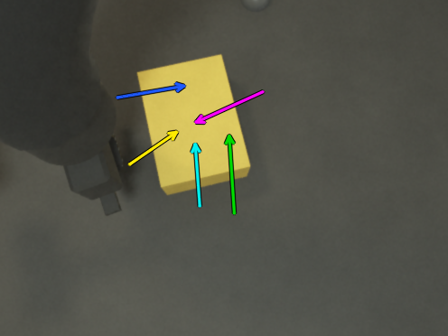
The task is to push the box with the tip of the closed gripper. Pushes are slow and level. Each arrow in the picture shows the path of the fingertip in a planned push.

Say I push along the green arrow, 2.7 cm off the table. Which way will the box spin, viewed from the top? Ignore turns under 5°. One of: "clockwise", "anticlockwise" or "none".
anticlockwise
